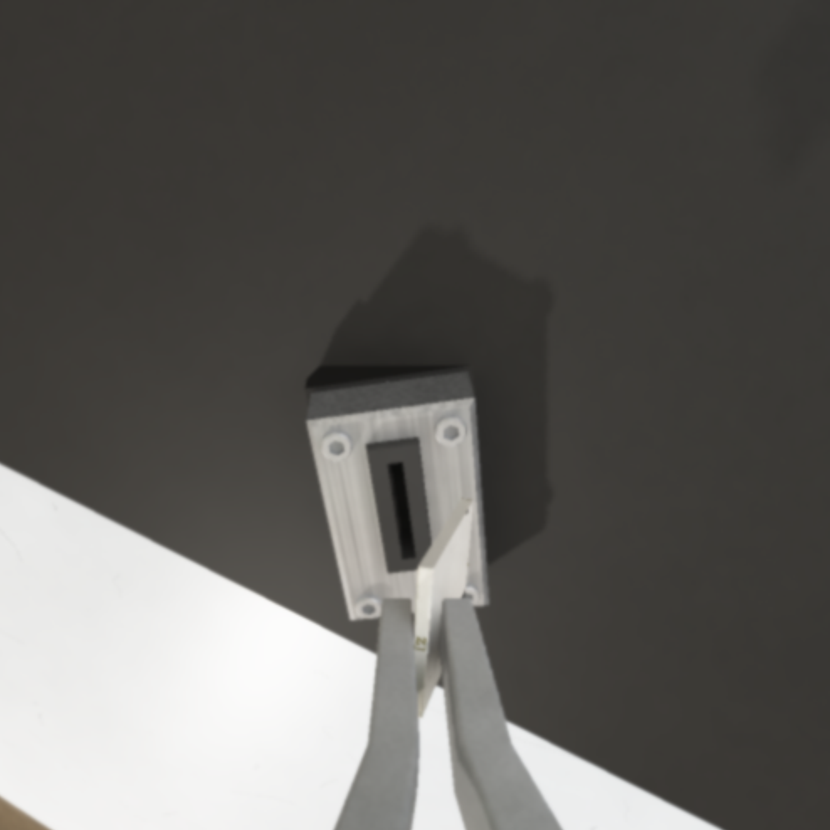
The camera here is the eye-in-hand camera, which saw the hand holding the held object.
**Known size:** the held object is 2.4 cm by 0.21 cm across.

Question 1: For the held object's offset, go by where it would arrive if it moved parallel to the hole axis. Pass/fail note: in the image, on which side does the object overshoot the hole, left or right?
Right

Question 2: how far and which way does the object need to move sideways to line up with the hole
11 mm left

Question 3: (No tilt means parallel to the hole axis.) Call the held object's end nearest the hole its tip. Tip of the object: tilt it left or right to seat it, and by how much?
Left by 15°

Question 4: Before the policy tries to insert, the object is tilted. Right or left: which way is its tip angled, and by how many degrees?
Right, 15 degrees

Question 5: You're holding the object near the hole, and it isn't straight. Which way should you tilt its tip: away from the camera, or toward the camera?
toward

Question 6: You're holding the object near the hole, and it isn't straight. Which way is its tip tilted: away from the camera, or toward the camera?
away

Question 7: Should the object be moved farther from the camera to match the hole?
Yes

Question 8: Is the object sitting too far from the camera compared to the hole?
No

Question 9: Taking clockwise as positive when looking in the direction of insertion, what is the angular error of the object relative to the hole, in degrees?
8°

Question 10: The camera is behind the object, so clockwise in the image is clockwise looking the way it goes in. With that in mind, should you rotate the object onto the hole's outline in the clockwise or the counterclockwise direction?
Rotate it in the counterclockwise direction.

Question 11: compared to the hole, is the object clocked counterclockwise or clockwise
clockwise
